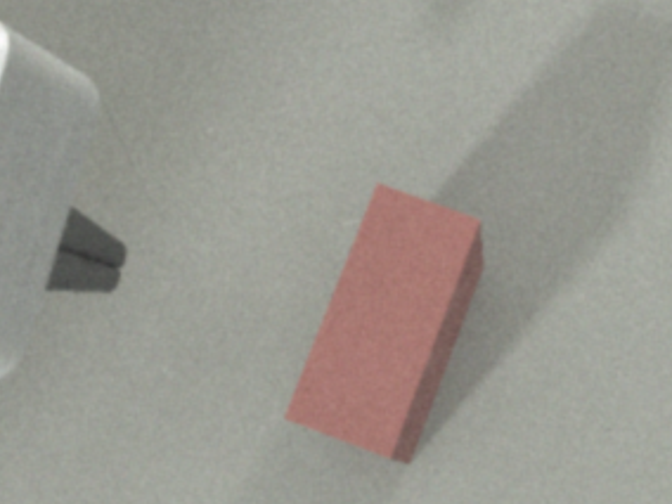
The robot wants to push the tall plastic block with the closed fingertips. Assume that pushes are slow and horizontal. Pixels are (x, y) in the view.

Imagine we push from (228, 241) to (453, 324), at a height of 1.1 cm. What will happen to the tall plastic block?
It slides, and turns clockwise by about 45° (seen from above).
